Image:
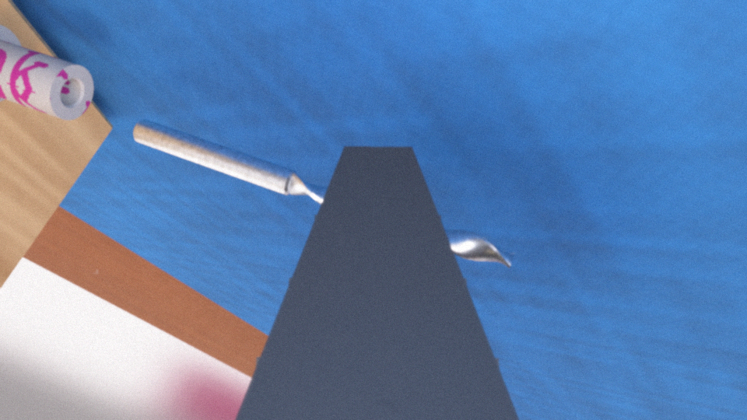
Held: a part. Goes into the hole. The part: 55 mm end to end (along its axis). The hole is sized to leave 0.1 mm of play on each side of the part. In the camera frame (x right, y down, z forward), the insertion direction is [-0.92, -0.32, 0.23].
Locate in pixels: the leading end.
[139, 130]
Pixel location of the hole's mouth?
[72, 92]
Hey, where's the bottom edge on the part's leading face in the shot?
[136, 141]
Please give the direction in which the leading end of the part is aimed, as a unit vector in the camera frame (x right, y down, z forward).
[-0.92, -0.32, 0.23]
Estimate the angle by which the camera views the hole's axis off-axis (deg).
49
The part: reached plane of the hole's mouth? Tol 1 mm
No
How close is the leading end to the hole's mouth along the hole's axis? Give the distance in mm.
8 mm
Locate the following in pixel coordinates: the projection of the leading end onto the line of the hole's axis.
[120, 109]
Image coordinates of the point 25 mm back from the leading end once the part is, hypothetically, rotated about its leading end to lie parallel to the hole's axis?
[296, 183]
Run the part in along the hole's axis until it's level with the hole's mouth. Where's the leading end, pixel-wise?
[94, 114]
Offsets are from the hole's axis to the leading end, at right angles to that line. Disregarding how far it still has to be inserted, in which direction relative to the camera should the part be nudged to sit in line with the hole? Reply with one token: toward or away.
toward
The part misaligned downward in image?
Yes
